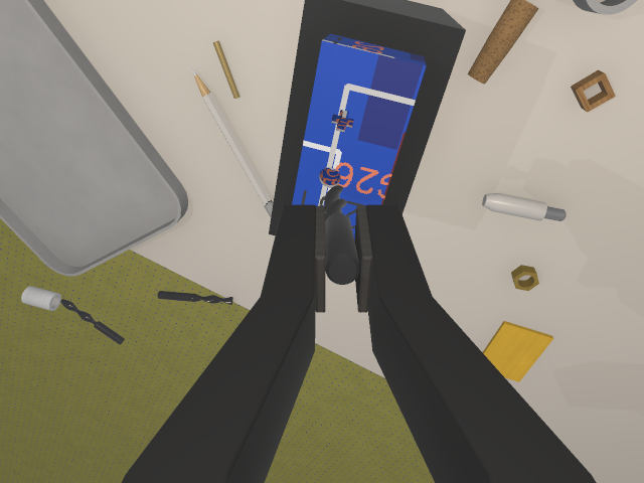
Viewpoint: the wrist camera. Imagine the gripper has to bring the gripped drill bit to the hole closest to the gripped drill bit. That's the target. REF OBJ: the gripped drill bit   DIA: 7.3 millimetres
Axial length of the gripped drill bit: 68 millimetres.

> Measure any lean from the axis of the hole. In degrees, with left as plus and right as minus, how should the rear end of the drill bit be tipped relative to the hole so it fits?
+5.4°
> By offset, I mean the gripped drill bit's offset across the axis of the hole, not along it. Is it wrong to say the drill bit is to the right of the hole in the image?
No
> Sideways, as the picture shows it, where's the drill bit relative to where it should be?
Too far right
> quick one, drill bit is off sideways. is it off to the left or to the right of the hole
to the right
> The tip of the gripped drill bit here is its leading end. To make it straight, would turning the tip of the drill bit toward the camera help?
Yes
